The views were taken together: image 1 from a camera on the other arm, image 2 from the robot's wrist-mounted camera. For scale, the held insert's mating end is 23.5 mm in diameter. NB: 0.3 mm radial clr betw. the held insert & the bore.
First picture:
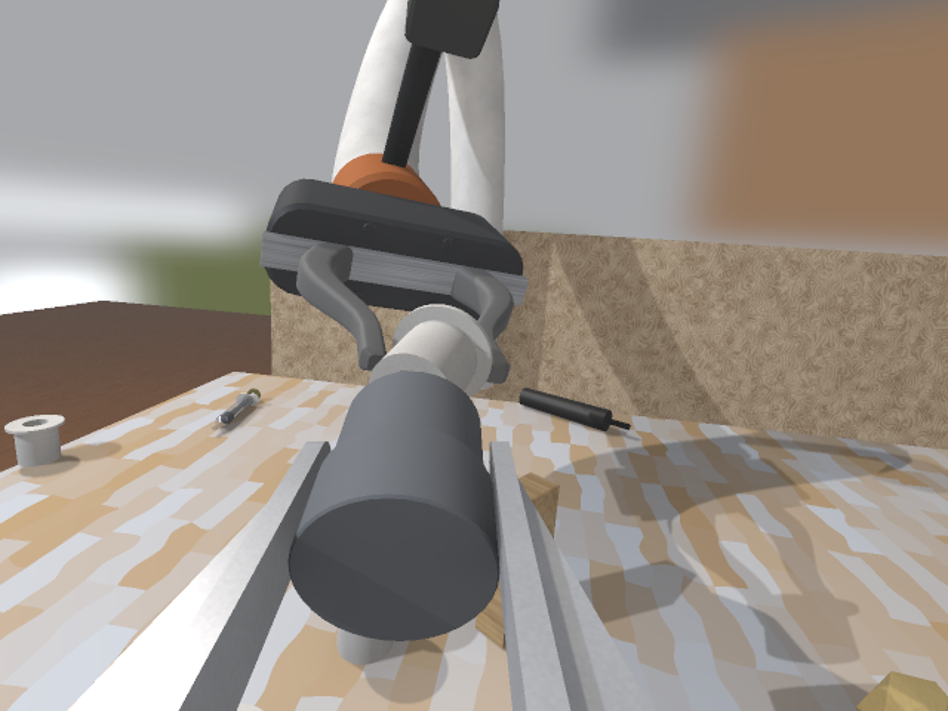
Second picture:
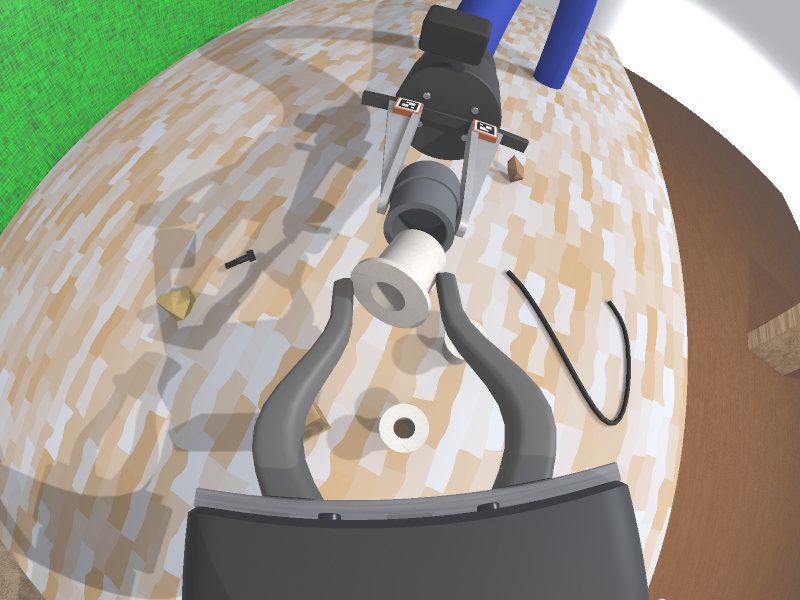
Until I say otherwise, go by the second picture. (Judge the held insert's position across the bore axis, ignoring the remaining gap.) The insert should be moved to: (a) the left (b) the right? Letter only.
a
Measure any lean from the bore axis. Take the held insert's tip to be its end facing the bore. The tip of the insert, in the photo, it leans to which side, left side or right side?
right
